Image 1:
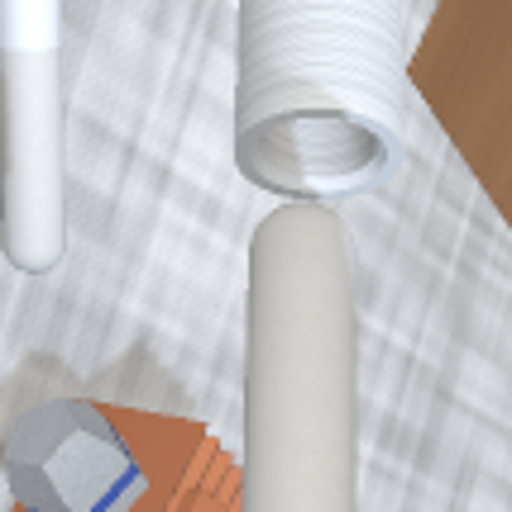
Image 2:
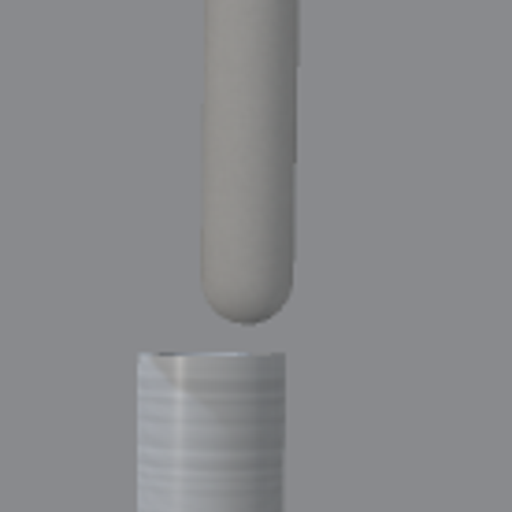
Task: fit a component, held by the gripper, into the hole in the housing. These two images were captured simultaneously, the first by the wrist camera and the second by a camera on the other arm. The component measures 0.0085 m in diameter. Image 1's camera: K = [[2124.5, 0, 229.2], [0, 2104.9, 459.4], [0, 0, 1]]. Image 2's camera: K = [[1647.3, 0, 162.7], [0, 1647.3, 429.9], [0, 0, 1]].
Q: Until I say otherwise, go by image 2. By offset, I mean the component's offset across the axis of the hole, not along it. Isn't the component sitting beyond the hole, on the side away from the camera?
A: Yes
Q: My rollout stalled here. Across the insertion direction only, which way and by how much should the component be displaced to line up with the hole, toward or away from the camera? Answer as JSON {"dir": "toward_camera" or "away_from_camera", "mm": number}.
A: {"dir": "toward_camera", "mm": 2}
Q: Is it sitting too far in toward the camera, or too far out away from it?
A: Too far out away from it
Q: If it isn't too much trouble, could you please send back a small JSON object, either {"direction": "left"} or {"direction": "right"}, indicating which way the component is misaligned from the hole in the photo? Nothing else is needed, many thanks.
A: {"direction": "right"}
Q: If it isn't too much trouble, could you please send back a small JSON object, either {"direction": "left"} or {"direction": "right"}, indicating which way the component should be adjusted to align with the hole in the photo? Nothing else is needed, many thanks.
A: {"direction": "left"}
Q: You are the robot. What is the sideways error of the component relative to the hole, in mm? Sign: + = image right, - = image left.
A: +3 mm
